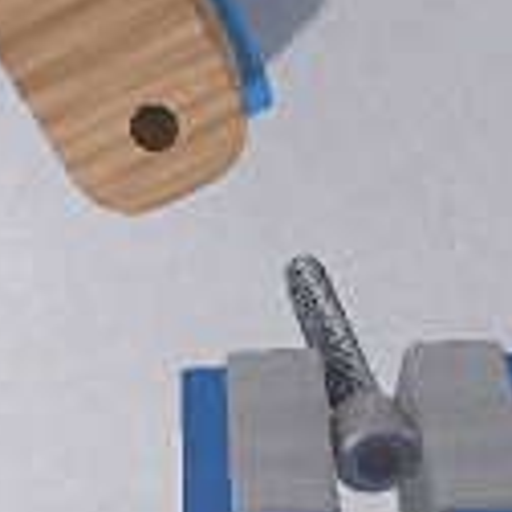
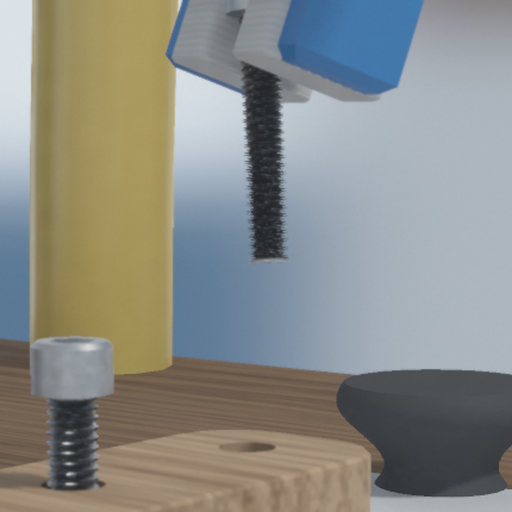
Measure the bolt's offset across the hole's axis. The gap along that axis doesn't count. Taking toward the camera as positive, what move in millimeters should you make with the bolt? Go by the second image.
24.4 mm

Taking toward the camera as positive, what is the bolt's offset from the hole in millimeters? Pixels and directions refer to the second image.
-24.4 mm

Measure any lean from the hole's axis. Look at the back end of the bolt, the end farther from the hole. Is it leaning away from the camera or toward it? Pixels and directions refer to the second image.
Away

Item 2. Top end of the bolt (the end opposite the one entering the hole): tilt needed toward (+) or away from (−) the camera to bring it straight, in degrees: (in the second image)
5°

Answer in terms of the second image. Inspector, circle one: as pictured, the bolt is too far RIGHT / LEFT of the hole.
Right

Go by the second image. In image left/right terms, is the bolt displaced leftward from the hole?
No

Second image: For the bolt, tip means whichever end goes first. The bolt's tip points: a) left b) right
b

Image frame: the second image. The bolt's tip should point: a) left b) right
a
